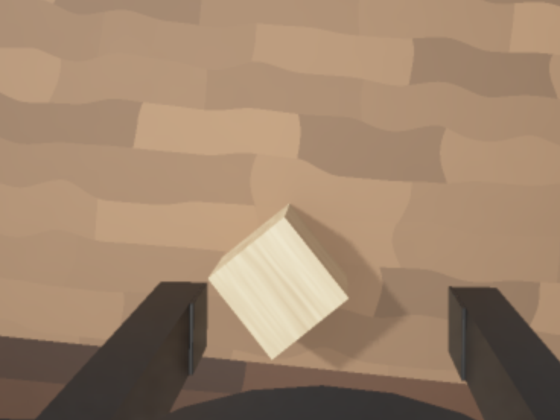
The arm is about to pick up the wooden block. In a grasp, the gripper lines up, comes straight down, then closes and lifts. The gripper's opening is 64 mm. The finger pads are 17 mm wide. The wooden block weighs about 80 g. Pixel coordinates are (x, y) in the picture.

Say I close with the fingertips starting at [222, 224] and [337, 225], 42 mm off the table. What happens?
It slips out as the fingers close.
